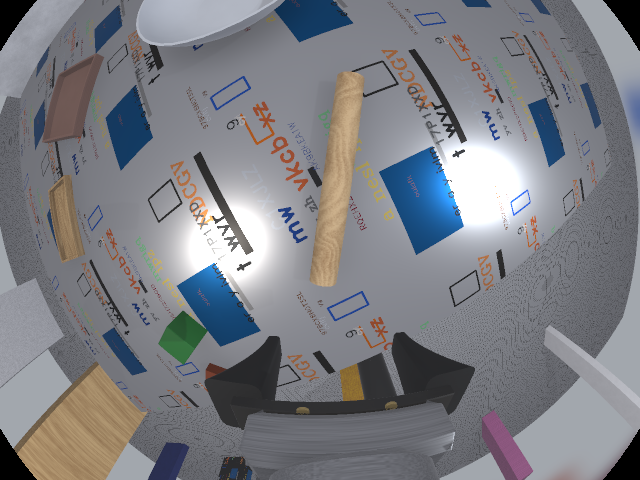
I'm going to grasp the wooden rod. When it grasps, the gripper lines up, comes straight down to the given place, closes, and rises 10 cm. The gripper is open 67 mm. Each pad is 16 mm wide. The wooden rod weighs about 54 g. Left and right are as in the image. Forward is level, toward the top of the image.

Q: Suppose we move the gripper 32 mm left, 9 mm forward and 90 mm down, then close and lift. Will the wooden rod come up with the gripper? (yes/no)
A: no

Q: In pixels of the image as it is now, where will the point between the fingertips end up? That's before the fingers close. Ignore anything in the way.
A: (296, 277)

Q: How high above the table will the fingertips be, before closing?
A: 10 mm

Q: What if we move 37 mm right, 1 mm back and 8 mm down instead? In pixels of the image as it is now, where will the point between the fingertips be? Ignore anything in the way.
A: (393, 336)

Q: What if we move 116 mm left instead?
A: (165, 331)
